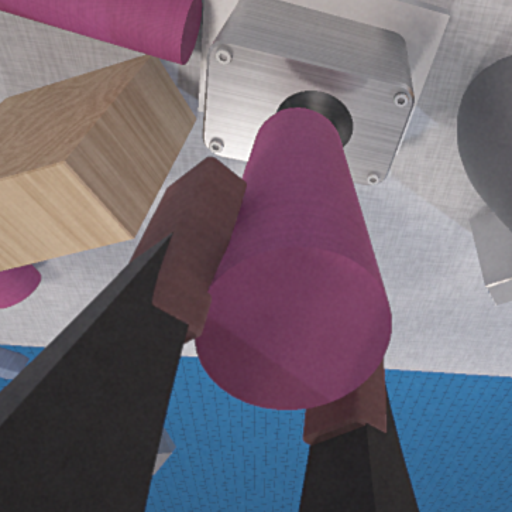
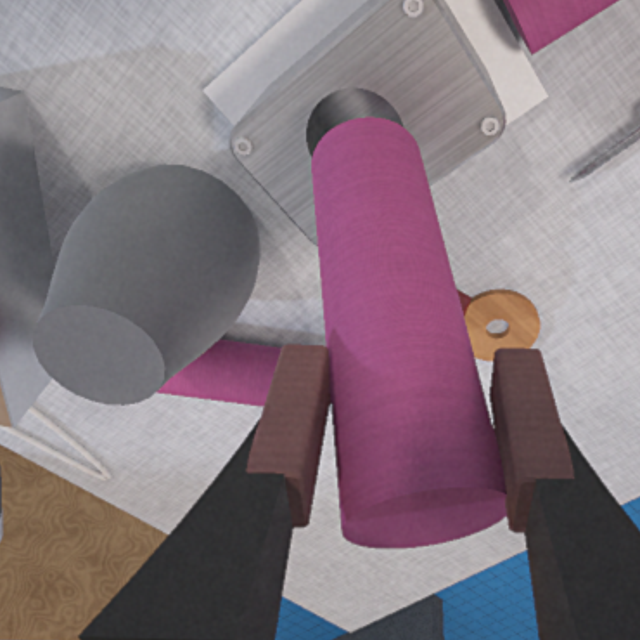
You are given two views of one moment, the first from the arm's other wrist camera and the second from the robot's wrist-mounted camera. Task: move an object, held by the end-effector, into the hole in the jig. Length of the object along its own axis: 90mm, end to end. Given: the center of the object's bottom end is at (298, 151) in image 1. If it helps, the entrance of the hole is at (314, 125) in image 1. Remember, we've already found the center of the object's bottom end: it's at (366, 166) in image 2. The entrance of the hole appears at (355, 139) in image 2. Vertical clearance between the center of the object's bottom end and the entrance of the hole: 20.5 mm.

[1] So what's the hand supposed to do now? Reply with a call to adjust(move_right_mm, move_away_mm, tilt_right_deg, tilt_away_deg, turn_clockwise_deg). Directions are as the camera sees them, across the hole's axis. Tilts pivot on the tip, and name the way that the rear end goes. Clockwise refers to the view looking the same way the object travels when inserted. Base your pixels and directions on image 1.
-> adjust(3.7, 2.8, -3, 20, 0)
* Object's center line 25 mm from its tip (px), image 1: (298, 177)
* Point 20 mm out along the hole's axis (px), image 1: (308, 158)
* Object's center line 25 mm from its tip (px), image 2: (378, 235)
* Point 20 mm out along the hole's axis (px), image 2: (348, 165)
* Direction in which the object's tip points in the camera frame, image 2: [-0.14, -0.79, 0.59]
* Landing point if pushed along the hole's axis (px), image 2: (372, 139)
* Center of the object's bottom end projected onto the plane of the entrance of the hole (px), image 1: (304, 117)

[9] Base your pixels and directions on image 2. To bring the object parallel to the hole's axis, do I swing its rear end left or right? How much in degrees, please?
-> Left, 14 deg

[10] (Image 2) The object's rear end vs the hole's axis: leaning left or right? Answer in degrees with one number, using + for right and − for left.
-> +14
